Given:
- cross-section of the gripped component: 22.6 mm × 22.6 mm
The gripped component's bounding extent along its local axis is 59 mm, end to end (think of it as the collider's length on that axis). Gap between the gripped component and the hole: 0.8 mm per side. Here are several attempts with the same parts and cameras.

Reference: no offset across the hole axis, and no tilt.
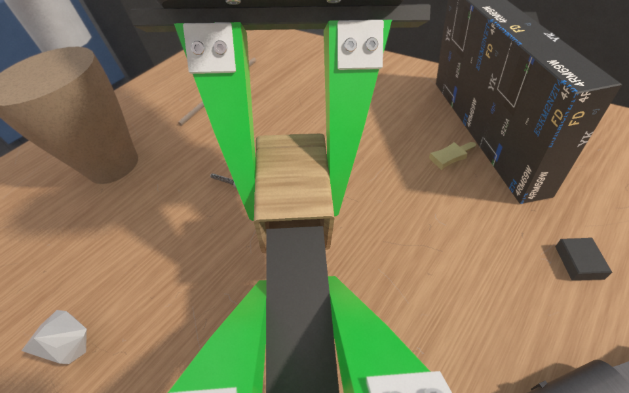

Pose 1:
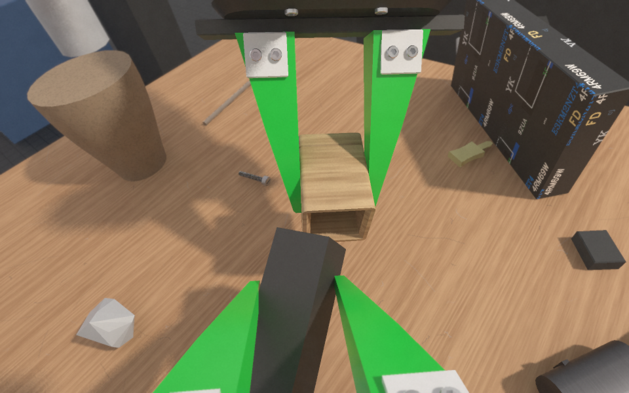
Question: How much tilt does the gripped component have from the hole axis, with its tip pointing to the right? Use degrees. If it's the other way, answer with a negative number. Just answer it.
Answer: 19
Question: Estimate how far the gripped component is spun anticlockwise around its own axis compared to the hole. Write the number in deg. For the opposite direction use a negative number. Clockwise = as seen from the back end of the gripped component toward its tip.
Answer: 21
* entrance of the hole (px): (336, 227)
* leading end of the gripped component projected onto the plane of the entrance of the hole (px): (310, 212)

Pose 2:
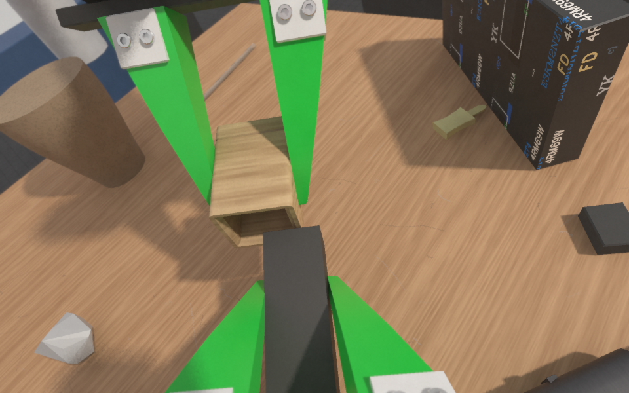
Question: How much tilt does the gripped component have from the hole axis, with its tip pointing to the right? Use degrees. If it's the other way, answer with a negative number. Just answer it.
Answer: -1
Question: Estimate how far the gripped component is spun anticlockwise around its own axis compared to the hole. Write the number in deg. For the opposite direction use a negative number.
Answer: -1
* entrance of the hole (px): (260, 229)
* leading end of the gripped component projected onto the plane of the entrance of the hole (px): (295, 235)

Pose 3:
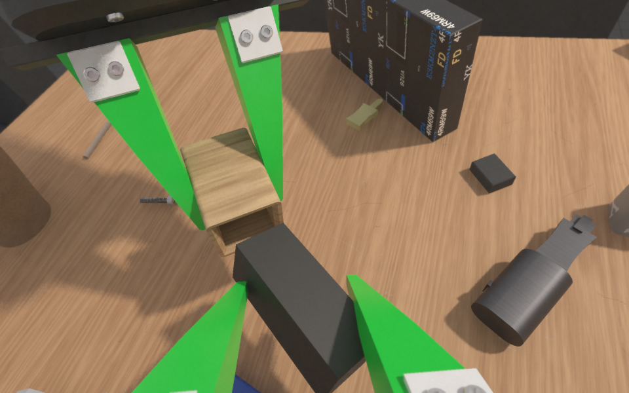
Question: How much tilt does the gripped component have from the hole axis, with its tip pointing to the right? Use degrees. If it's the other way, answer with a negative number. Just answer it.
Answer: -15
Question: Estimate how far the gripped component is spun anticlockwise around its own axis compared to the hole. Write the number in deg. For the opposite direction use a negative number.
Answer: -18
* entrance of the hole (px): (249, 231)
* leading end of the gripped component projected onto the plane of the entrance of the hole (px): (249, 228)

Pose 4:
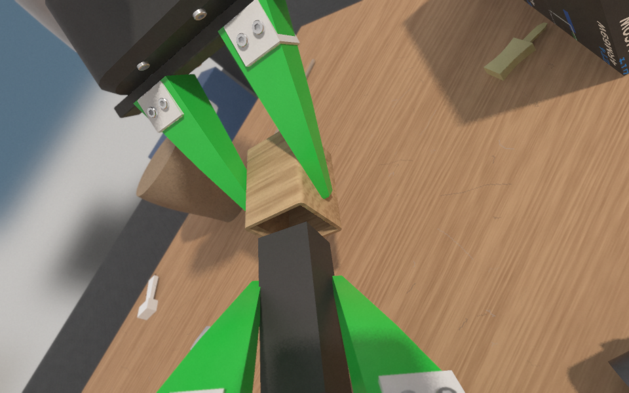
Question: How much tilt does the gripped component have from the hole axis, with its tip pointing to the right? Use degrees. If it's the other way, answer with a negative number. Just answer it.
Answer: -1
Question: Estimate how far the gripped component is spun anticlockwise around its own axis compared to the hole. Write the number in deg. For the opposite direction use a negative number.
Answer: -9
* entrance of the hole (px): (294, 229)
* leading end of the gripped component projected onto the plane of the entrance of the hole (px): (294, 226)

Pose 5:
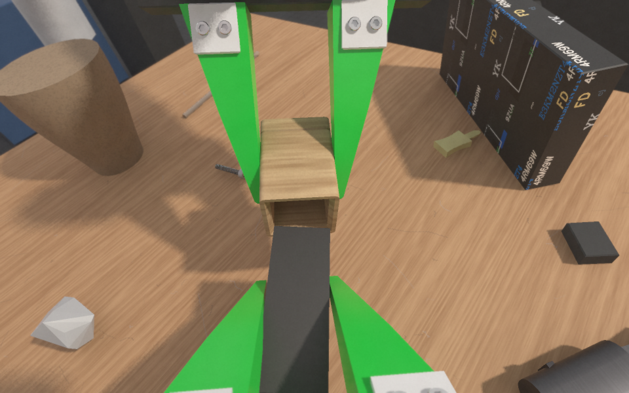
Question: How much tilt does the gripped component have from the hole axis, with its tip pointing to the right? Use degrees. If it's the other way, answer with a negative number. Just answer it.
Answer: 6
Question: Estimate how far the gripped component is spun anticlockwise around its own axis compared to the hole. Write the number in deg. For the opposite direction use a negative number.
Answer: -1
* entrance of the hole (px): (300, 218)
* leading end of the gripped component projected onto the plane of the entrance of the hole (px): (301, 223)

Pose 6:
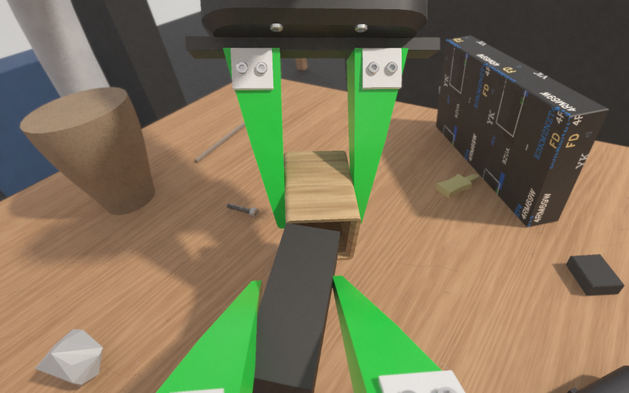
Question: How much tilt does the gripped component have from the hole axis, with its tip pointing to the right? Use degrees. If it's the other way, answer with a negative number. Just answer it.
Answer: 16
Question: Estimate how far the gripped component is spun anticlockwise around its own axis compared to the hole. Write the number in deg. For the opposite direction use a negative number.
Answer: 2
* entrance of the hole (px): (321, 241)
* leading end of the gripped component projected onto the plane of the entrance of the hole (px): (312, 237)

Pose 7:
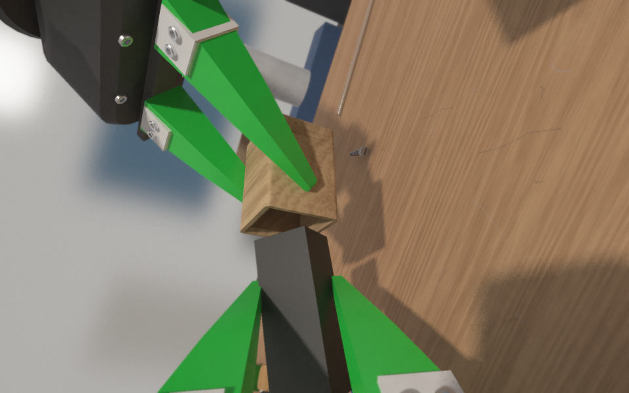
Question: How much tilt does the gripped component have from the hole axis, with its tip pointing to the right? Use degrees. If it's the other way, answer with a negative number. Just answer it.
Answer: -8
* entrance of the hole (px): (287, 226)
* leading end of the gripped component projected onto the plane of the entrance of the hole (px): (292, 227)
